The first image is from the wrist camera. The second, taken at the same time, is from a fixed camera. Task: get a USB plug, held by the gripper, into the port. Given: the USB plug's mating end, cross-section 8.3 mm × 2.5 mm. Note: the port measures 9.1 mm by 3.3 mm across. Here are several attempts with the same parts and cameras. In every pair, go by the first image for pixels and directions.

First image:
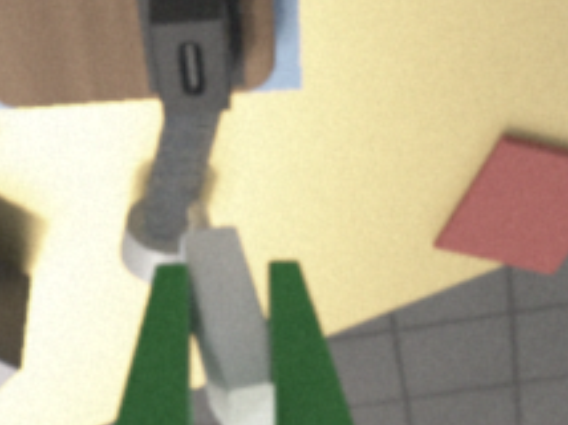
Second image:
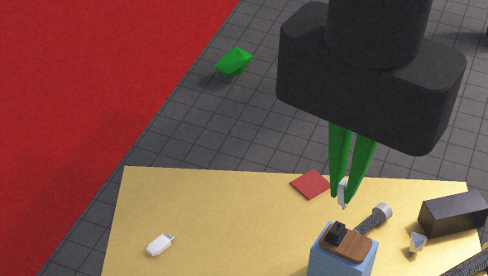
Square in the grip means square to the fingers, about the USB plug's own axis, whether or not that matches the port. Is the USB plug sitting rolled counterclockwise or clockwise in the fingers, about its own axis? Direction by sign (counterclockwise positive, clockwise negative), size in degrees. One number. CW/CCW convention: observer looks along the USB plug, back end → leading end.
0.0

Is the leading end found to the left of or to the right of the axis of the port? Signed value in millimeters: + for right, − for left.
0.7
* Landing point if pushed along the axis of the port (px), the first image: (197, 128)

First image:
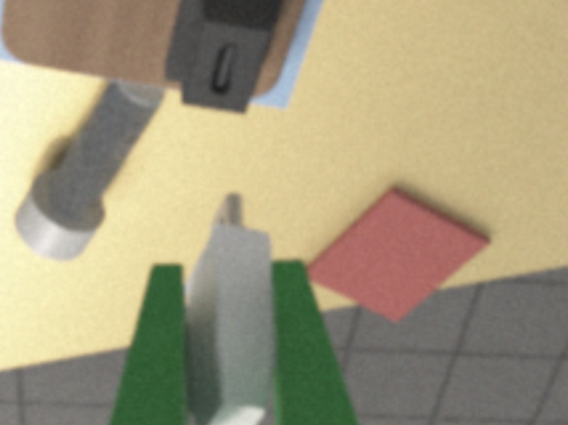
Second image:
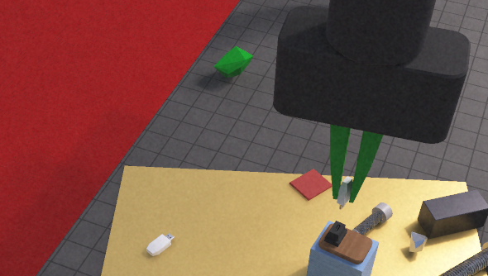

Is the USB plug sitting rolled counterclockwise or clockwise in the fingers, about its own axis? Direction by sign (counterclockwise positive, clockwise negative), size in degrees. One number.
-19.0

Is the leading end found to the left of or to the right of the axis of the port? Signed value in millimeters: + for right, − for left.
-0.5
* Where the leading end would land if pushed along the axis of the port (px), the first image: (222, 77)
